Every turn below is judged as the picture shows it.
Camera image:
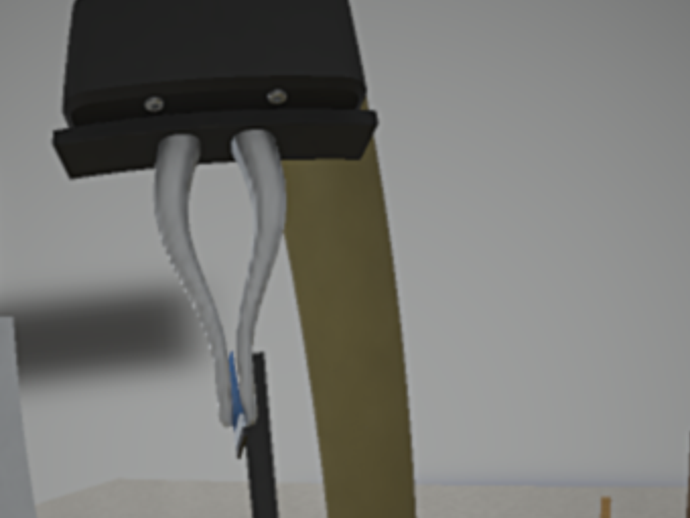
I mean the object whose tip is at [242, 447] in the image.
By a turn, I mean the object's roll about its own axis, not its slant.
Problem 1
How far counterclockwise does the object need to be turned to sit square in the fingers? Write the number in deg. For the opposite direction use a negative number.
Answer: +16.6
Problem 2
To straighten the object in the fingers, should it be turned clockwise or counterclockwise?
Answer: counterclockwise
